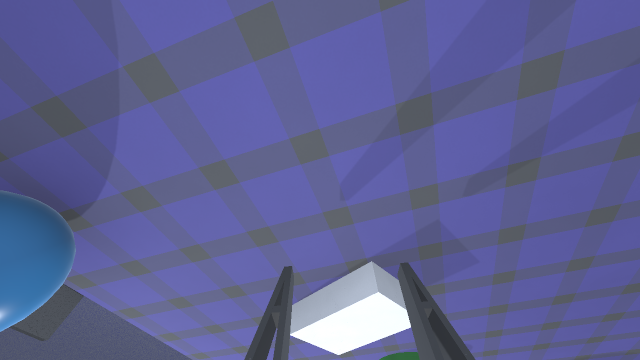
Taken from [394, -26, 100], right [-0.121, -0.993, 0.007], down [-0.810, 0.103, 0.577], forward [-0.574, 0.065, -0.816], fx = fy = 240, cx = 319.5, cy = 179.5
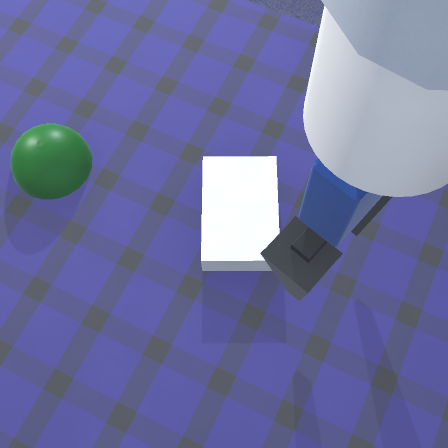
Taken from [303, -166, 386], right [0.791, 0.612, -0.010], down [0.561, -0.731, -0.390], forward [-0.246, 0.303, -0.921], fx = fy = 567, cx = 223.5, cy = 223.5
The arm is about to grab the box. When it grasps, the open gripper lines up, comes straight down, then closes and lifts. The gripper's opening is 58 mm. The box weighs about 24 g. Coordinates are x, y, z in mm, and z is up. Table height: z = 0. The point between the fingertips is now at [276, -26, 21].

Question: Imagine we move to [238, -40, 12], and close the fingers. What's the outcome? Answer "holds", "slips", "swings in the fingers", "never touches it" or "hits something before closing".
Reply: slips

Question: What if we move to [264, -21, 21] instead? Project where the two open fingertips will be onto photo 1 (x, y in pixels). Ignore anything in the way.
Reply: [289, 284] and [389, 281]
